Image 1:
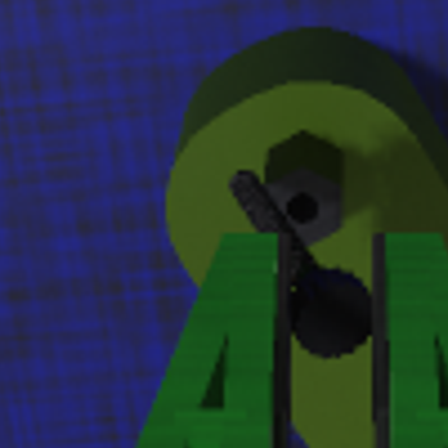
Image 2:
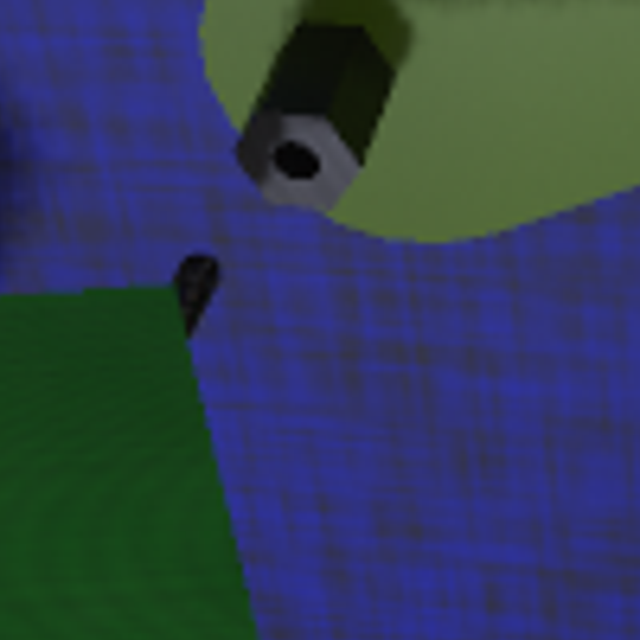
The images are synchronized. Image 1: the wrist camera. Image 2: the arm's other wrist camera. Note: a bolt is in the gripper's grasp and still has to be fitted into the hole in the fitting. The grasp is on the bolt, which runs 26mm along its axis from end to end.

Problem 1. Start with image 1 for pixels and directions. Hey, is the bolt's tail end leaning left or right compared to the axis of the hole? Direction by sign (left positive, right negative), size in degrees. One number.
-20

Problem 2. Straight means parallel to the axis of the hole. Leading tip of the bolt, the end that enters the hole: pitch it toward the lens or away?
Away

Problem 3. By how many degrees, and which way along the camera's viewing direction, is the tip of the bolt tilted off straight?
4° toward the camera

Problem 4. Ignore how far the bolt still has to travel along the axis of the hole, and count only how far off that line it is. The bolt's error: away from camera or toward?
Toward the camera.

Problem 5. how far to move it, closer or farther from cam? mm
farther, 4.7 mm
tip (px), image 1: [243, 182]
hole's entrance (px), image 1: [302, 208]
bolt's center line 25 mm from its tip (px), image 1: [332, 314]
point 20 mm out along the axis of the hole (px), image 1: [299, 296]
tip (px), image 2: [201, 272]
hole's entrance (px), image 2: [296, 161]
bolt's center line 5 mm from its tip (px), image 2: [185, 300]
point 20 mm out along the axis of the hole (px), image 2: [212, 363]
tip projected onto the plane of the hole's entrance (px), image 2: [226, 215]
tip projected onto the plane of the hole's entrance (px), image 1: [246, 159]

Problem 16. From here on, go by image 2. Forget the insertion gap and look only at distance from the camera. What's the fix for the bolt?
Move it toward the camera.

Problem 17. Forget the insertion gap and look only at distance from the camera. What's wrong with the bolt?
Too far from the camera.
